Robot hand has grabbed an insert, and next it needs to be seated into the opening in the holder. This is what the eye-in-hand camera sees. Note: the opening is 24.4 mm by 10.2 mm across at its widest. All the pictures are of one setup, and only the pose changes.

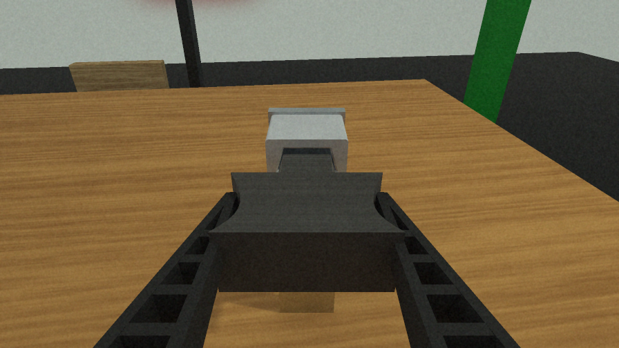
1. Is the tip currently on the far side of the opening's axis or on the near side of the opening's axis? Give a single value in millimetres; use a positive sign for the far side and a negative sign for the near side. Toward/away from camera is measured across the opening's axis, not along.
0.0
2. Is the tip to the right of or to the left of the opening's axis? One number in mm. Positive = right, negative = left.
0.0
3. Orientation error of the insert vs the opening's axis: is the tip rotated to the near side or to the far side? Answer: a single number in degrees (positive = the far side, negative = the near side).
0
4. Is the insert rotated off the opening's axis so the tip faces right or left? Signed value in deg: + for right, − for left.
0
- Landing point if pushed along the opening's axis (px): (306, 160)
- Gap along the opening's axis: 3.9 mm

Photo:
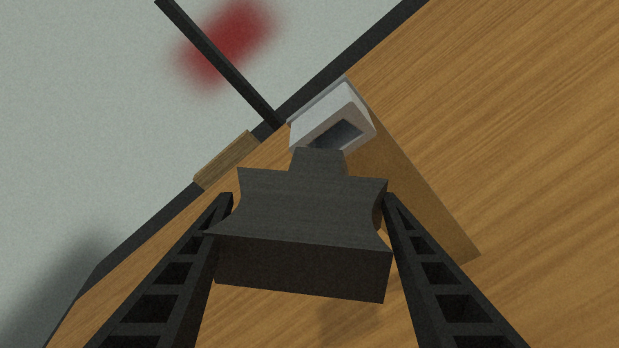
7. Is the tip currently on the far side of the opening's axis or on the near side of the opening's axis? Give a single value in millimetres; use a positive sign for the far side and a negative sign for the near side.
2.4
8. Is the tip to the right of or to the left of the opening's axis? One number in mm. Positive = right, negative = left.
-5.9
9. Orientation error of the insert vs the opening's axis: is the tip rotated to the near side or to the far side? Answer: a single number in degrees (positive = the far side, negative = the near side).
-5
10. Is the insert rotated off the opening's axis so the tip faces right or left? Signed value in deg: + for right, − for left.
9
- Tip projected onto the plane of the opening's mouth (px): (318, 148)
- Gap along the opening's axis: 8.9 mm

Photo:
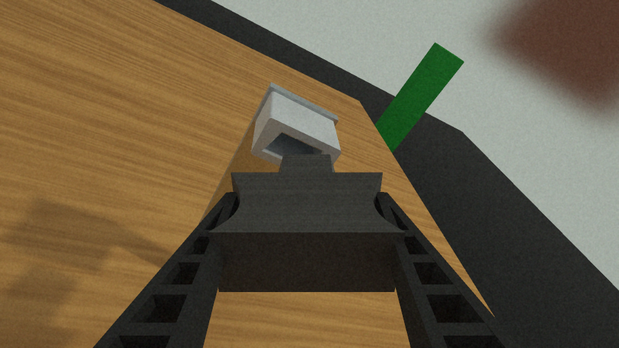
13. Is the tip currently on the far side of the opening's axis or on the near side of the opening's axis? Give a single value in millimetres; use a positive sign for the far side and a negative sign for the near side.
2.5
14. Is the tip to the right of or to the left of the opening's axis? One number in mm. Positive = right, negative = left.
3.8
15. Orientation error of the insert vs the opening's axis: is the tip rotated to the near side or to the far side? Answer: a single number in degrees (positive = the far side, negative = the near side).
4
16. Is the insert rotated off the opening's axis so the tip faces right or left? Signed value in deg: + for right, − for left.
3
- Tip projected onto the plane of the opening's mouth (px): (306, 156)
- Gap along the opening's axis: 5.8 mm

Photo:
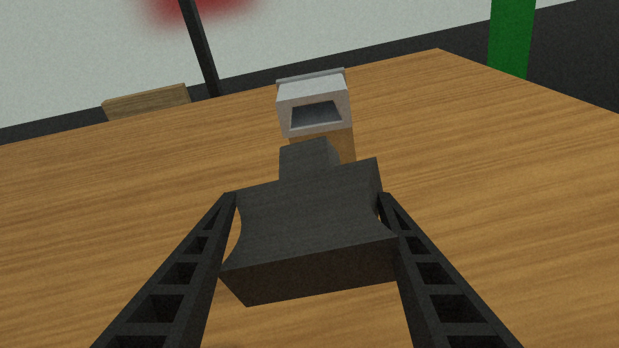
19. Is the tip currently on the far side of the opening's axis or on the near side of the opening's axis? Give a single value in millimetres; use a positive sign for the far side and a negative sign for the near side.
3.4
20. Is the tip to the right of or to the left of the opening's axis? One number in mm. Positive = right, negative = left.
-3.9
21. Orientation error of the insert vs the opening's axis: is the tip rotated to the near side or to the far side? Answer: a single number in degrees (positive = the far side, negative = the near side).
-13
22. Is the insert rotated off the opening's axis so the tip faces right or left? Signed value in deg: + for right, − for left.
-2
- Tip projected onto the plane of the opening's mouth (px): (306, 122)
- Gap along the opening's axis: 29.1 mm

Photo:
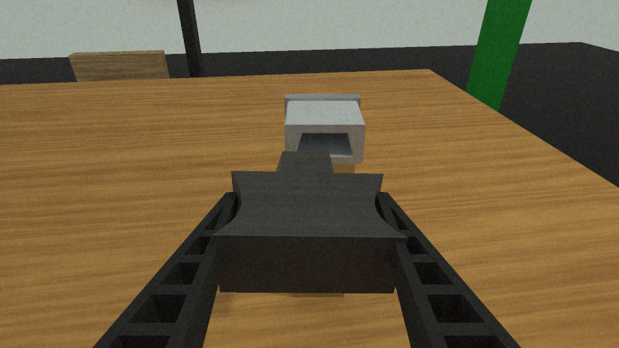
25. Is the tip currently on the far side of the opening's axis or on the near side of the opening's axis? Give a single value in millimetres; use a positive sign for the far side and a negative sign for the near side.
2.4
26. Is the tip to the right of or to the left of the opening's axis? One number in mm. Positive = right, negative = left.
-8.1
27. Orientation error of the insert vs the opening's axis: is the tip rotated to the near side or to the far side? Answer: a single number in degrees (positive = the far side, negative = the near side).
-1
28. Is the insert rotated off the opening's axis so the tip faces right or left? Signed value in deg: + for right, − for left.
-1
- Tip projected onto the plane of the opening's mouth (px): (305, 150)
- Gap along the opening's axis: 9.4 mm

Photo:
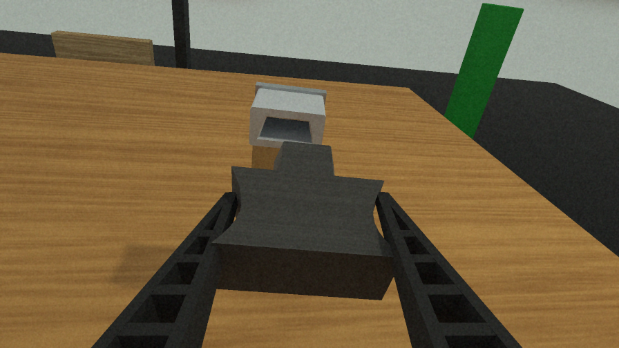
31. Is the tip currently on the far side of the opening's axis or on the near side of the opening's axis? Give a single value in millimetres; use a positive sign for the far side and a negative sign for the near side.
-0.8
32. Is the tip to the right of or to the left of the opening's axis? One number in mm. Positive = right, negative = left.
8.6
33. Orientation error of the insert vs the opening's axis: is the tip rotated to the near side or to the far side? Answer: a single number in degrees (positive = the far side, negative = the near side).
-11
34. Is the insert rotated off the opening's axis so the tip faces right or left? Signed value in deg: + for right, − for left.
-1
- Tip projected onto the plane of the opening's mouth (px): (305, 130)
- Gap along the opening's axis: 22.5 mm

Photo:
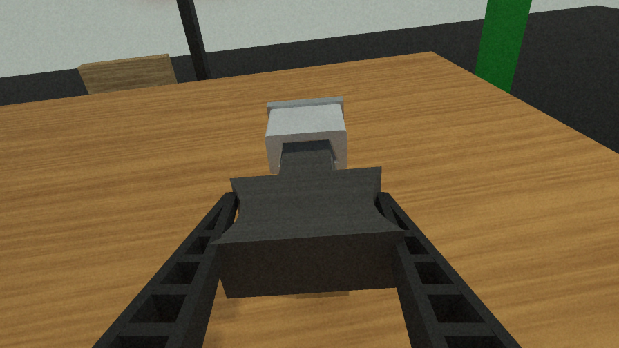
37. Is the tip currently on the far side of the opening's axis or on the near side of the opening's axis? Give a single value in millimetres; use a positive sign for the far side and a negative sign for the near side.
0.0
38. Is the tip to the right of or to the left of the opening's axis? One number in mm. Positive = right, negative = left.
0.0
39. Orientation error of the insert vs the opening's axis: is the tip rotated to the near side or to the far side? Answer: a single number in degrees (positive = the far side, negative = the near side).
0
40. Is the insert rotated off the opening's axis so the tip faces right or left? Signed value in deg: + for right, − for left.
0
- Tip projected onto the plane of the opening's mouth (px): (306, 152)
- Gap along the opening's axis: 6.9 mm

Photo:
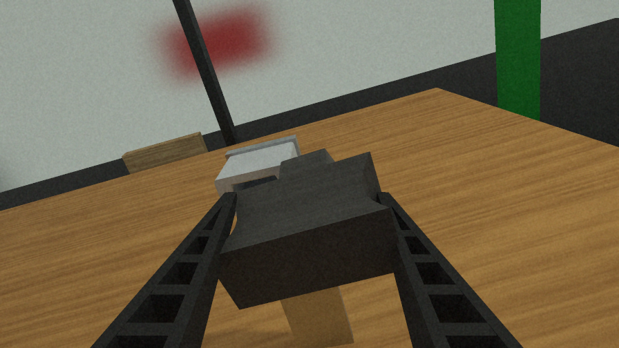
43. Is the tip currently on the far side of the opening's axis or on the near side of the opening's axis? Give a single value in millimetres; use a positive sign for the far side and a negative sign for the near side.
-17.8
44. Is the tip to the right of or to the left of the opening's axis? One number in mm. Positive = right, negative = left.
17.4
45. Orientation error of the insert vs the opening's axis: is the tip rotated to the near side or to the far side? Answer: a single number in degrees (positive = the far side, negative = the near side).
-6
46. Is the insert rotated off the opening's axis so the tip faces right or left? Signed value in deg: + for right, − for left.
-3
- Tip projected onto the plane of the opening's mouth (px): (307, 162)
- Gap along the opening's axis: 2.3 mm
